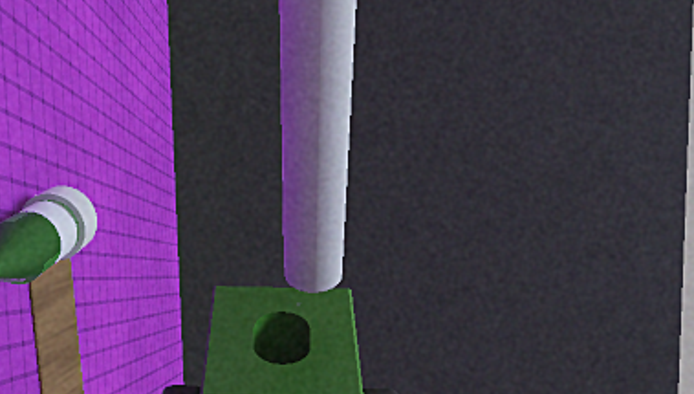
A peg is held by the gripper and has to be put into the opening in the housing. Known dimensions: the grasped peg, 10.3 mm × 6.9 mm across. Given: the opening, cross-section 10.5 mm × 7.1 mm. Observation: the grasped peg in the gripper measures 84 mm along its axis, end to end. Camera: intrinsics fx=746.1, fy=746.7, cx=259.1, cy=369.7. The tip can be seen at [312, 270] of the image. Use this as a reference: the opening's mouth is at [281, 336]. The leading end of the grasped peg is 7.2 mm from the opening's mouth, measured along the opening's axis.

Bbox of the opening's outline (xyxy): [253, 312, 310, 364]
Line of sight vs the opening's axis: 51 degrees
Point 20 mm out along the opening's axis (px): [286, 190]
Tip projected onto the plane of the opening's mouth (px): [309, 317]
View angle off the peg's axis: 53 degrees

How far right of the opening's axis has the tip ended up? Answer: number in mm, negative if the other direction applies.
3

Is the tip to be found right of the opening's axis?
Yes

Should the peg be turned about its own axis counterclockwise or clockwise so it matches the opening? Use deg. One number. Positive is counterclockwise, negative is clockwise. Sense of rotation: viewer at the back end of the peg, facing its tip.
-2

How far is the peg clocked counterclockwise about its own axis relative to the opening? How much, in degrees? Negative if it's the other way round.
2

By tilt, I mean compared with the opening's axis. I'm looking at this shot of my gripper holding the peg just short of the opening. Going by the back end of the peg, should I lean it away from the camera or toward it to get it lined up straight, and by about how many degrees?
Away from the camera, 4°
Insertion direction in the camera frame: [-0.01, 0.75, 0.66]

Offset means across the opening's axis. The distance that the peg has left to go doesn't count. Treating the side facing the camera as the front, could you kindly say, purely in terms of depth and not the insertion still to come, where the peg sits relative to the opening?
Behind it

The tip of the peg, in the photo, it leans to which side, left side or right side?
right
